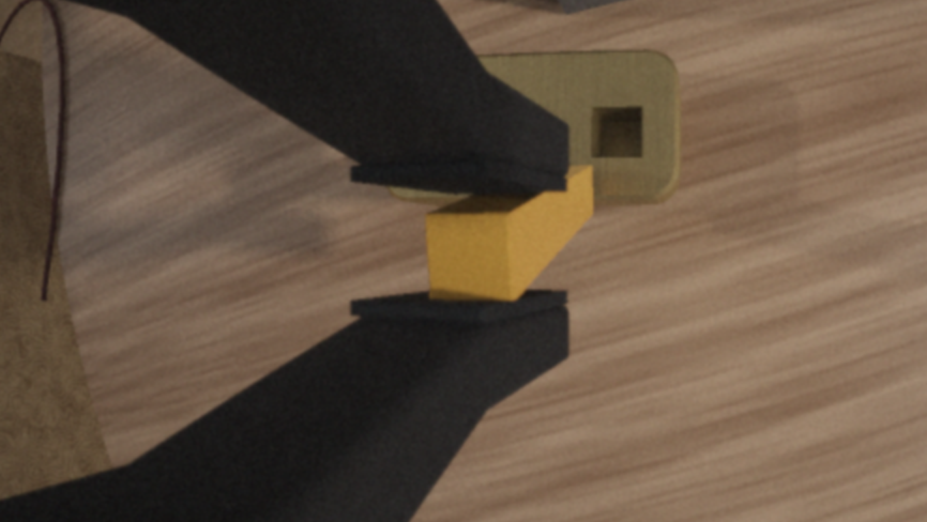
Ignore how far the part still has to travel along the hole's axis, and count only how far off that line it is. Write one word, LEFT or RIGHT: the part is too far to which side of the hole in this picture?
LEFT
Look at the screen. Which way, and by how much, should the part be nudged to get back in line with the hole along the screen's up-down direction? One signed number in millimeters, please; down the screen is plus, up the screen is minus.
-14 mm
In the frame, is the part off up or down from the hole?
down
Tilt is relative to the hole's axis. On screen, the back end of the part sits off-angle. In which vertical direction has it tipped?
Down
